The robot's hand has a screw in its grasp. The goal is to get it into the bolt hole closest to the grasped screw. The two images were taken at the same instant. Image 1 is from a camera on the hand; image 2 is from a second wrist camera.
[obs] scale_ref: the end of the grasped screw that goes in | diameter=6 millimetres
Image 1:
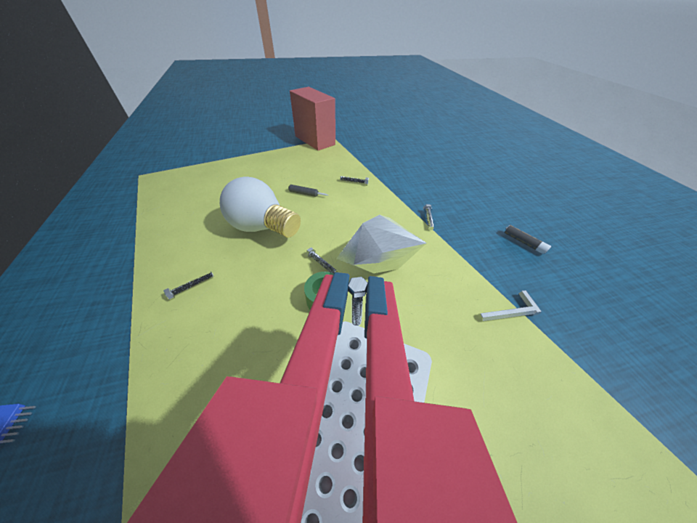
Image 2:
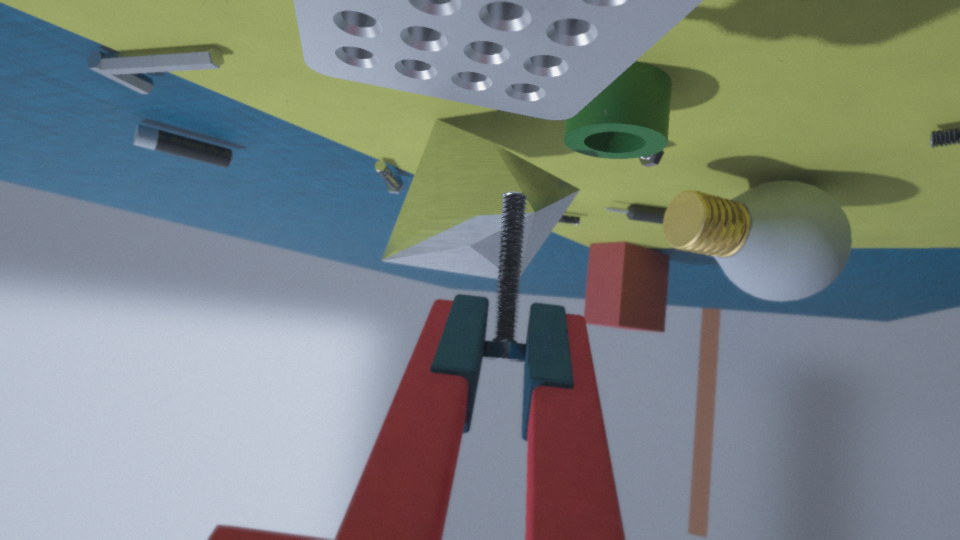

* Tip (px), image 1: (356, 321)
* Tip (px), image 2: (514, 194)
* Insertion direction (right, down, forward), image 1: [-0.03, 0.66, 0.75]
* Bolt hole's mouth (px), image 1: (354, 343)
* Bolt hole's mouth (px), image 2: (525, 92)
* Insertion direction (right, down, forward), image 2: [0.10, -0.99, 0.11]
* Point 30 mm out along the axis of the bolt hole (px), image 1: (356, 322)
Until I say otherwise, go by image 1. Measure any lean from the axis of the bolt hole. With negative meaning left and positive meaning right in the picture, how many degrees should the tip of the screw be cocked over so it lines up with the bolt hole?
-2°
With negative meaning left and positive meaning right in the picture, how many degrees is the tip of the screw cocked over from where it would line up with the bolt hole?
2°
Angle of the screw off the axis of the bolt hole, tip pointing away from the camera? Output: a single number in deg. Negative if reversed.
0
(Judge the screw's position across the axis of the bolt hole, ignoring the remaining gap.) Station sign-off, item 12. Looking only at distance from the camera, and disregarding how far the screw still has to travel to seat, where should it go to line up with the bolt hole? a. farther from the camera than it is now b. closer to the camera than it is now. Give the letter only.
b
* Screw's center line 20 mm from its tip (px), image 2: (509, 278)
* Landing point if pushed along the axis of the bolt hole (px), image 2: (524, 98)
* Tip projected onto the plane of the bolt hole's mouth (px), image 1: (354, 338)
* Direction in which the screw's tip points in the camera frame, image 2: [0.07, -0.99, 0.12]
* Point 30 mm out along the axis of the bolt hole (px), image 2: (512, 217)
